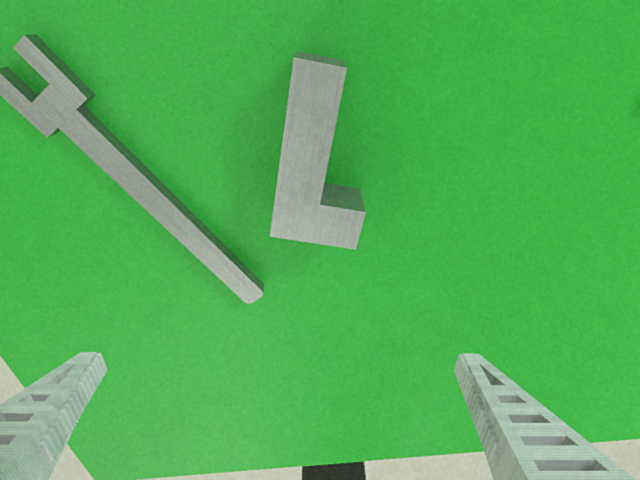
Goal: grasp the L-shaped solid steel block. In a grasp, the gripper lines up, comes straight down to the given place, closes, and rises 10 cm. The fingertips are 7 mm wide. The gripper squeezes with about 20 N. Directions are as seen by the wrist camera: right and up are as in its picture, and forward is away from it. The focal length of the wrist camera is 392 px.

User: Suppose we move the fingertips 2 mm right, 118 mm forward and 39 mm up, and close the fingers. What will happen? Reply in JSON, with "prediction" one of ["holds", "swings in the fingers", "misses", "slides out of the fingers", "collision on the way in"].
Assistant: {"prediction": "slides out of the fingers"}
